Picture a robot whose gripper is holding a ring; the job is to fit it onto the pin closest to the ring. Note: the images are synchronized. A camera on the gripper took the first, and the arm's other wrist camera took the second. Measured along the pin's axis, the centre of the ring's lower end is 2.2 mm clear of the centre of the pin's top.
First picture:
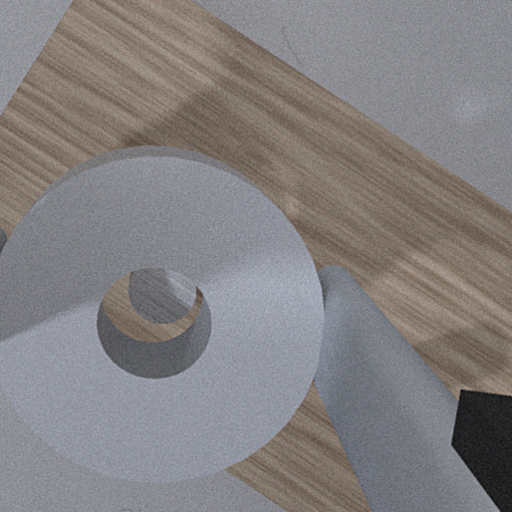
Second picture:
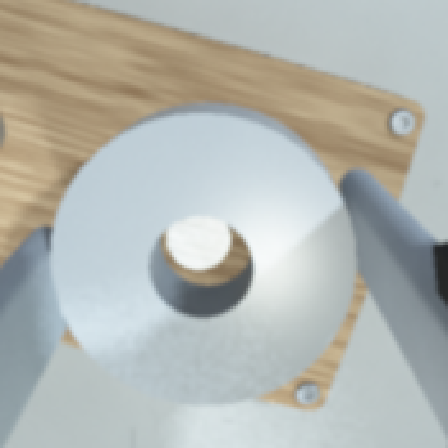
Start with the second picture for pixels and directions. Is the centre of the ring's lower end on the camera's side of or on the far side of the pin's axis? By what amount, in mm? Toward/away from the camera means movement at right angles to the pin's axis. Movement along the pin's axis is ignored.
0 mm
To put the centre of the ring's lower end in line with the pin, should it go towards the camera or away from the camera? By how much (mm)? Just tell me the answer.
0 mm
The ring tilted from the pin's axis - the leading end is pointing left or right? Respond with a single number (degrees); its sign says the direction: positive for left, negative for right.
-2
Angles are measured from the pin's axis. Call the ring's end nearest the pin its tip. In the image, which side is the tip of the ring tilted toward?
Right
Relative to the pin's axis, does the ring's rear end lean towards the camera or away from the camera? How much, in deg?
Away, 1°
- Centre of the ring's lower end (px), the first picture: (152, 293)
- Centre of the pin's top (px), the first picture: (162, 290)
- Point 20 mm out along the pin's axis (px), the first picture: (160, 328)
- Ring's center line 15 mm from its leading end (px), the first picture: (153, 321)
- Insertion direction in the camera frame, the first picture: [0.09, -0.12, 0.99]
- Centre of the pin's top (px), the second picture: (198, 239)
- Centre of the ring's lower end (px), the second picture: (207, 240)
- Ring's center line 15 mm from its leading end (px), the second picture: (201, 266)
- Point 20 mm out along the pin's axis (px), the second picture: (194, 273)
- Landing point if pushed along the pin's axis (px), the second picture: (207, 237)
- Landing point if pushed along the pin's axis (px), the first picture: (152, 289)
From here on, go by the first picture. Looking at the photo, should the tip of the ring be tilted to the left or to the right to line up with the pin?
To the right.
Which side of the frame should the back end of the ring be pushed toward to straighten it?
Left
